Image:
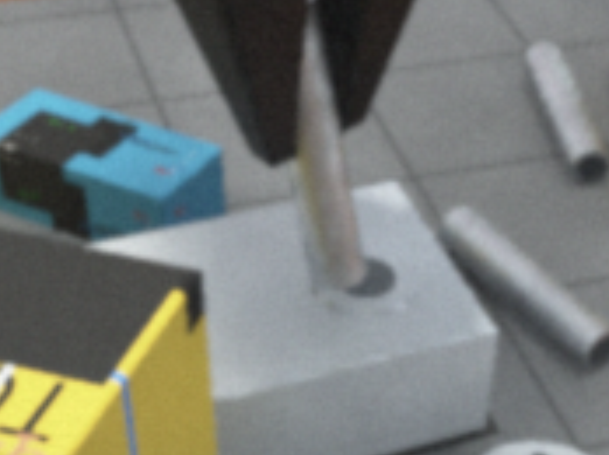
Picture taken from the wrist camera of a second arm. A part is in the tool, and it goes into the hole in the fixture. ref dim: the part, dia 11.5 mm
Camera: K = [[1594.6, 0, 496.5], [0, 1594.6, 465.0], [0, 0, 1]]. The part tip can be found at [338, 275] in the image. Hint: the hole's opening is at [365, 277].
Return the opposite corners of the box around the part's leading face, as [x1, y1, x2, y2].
[310, 260, 366, 290]

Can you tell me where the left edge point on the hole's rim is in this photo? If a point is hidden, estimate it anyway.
[333, 275]

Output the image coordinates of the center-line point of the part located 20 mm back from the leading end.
[320, 187]

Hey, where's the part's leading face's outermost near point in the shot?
[336, 290]

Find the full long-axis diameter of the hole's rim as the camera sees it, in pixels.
63

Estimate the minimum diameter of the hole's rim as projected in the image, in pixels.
41

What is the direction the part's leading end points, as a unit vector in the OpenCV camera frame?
[0.11, 0.79, 0.61]

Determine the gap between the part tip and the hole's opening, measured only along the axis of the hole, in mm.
5

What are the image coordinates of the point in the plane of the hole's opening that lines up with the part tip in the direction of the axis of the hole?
[337, 295]

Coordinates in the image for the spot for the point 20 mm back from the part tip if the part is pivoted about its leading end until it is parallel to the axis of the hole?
[340, 195]

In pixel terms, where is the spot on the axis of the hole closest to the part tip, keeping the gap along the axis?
[365, 257]

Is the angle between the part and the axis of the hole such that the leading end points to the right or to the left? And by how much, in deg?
11 degrees right

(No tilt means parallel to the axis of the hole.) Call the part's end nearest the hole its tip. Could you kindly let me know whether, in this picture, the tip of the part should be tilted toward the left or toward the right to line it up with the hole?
The tip should be tilted toward the left.

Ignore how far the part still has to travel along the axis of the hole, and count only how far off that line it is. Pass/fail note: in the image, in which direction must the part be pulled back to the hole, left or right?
Right

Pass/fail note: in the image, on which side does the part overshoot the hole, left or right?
Left

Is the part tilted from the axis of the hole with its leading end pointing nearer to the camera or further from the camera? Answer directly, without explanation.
nearer

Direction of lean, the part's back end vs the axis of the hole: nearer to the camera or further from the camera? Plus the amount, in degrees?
10 degrees further

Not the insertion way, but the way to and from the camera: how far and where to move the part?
6 mm farther from the camera

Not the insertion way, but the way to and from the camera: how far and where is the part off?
6 mm too close to the camera
